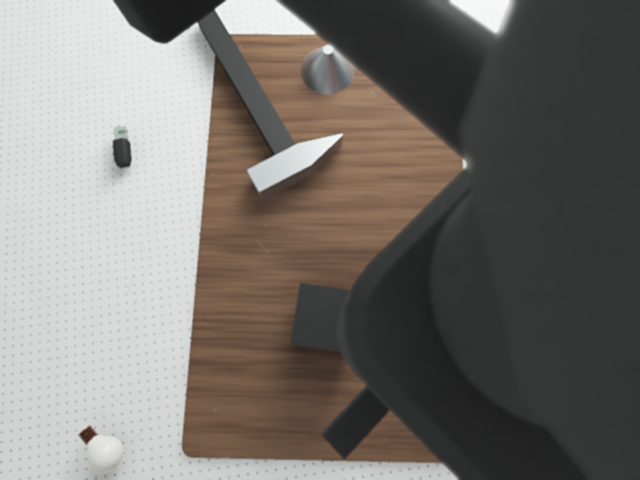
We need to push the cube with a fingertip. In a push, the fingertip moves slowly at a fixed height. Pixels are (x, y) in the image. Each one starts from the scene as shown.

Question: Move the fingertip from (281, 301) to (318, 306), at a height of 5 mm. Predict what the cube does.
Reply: It slides, and turns clockwise by about 25° (seen from above).

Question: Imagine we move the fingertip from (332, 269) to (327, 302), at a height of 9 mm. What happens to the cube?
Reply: It slides along with almost no turn.

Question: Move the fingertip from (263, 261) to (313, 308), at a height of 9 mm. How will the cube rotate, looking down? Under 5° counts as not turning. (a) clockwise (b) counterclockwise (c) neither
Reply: a

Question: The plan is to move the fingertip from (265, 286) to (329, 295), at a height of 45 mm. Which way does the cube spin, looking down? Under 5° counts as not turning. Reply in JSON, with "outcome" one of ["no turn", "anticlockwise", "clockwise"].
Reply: {"outcome": "clockwise"}

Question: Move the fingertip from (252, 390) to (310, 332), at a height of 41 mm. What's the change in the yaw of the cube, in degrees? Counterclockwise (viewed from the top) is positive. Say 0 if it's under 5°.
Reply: -7

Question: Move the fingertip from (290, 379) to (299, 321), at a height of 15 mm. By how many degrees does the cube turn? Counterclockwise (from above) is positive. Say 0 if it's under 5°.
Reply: -35
